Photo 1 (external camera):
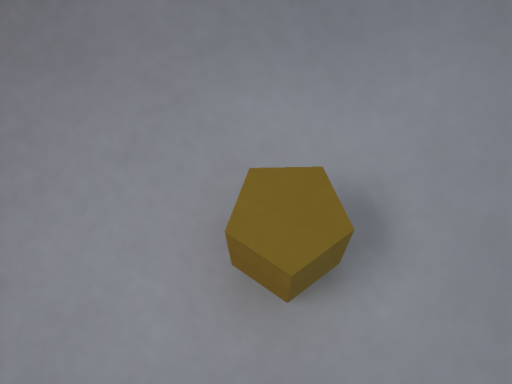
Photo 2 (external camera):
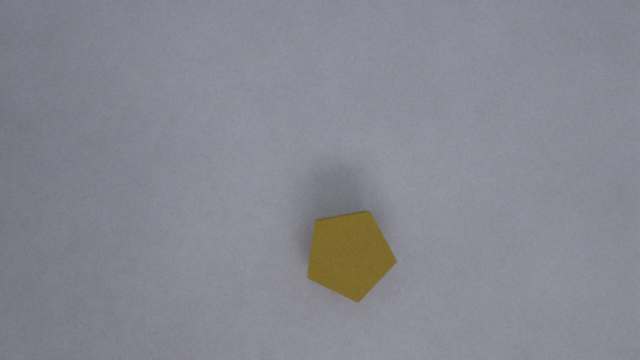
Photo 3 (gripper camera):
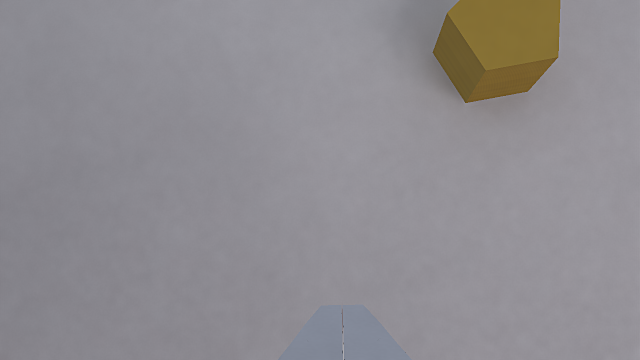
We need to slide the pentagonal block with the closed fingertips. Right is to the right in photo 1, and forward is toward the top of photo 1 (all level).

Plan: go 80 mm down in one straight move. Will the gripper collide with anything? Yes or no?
No
